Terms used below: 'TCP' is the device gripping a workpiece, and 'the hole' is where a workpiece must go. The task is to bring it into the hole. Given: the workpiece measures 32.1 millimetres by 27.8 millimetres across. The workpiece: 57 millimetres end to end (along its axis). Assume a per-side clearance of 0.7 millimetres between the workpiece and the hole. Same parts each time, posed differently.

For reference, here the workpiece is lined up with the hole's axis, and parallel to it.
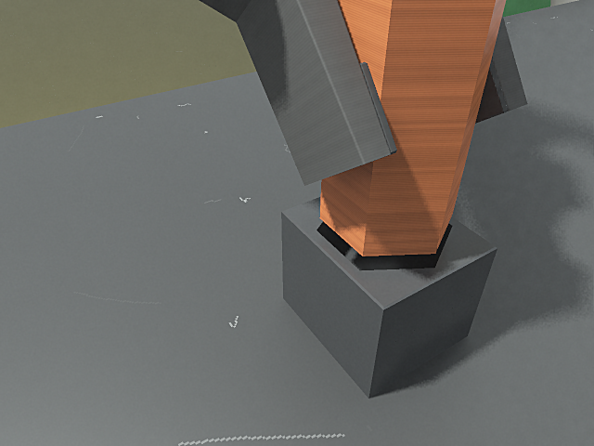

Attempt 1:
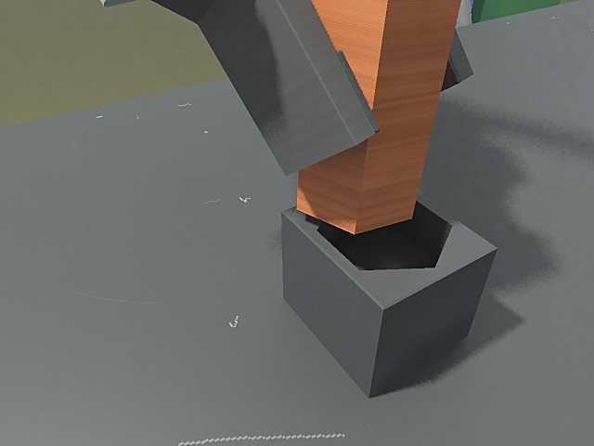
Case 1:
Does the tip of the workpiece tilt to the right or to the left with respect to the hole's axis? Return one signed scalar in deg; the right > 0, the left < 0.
-2
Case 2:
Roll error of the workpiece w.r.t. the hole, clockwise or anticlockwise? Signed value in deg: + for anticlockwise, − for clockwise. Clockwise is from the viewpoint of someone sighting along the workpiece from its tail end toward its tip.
22
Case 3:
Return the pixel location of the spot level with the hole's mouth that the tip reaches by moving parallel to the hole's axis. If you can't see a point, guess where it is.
(352,206)
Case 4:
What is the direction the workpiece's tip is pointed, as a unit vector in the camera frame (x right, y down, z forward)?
[-0.04, 0.79, 0.61]

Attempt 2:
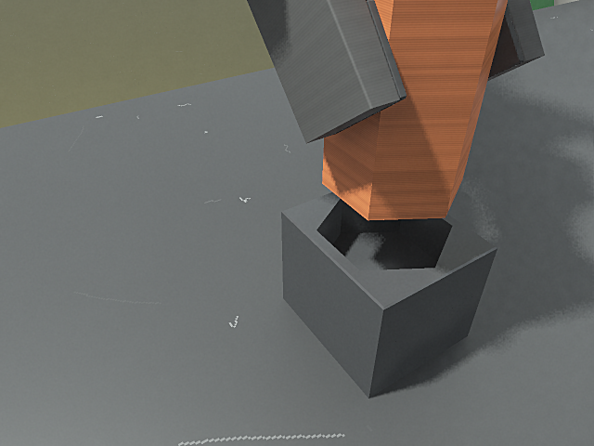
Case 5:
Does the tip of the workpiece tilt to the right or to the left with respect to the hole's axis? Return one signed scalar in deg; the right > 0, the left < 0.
0
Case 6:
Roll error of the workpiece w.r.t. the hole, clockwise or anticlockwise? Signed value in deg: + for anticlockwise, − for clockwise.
0
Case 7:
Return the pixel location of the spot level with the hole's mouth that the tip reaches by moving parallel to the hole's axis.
(385,228)
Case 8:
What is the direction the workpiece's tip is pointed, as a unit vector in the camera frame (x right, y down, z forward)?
[-0.01, 0.78, 0.63]

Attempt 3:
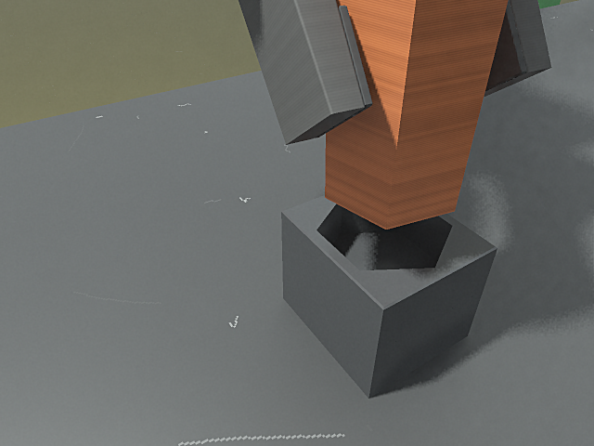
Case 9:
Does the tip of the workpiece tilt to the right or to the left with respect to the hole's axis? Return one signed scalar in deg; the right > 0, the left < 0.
1
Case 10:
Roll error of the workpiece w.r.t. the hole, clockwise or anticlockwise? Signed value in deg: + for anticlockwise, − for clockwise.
16
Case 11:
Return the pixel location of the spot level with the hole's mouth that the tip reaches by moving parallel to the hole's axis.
(384,227)
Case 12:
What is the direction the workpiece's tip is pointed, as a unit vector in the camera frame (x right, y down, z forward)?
[0.03, 0.72, 0.69]

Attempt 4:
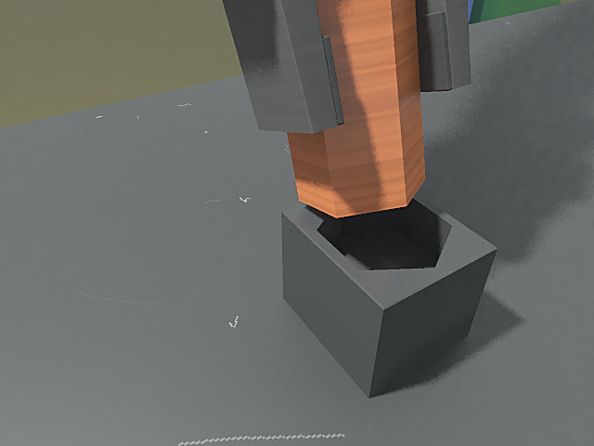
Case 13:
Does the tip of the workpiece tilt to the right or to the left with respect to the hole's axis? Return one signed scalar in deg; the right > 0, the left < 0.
12
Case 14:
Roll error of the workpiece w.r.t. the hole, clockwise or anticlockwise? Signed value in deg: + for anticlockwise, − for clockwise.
0
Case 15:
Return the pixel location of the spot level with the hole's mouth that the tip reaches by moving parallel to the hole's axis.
(360,206)
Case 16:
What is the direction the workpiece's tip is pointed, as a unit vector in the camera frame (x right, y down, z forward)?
[0.17, 0.88, 0.44]

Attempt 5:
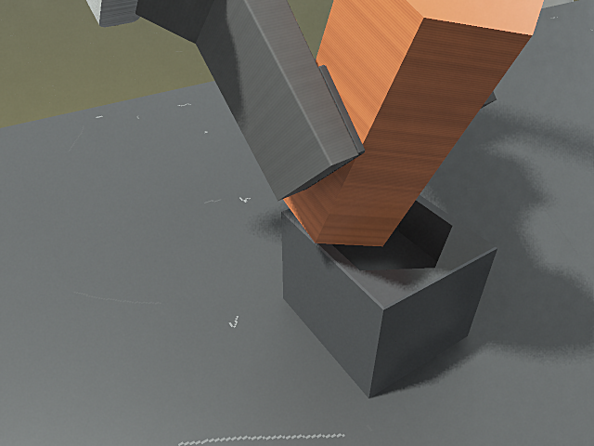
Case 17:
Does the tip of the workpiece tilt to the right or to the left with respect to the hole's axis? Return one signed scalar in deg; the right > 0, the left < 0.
-15
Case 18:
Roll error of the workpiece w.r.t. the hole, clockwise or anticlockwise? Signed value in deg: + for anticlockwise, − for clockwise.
3
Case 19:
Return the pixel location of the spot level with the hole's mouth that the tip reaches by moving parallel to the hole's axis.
(340,219)
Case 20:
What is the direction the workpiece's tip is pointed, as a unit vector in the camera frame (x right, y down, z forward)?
[-0.22, 0.53, 0.82]

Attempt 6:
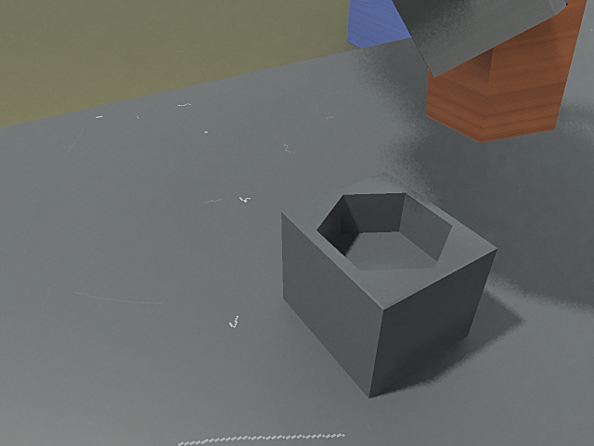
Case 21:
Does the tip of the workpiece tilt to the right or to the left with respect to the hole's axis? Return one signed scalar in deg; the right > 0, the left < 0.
7
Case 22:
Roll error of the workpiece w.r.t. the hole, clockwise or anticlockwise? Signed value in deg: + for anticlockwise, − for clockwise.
2
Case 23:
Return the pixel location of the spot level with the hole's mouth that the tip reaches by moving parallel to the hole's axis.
(470,191)
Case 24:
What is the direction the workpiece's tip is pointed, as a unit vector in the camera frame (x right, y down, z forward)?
[0.15, 0.70, 0.70]
